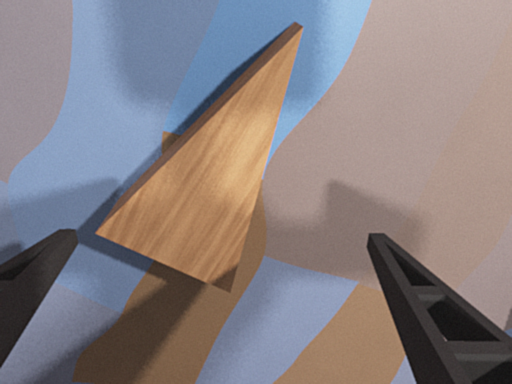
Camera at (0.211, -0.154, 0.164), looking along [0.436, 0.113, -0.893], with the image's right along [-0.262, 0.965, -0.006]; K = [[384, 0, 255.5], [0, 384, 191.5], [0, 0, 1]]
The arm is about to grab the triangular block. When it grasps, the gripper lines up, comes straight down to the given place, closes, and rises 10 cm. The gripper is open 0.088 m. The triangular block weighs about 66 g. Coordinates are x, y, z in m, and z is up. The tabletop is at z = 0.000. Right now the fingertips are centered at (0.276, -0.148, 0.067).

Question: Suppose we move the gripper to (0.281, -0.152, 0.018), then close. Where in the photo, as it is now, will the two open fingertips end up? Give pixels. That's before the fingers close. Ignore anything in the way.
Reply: (114, 179) and (323, 182)

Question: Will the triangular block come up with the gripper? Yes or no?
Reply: Yes
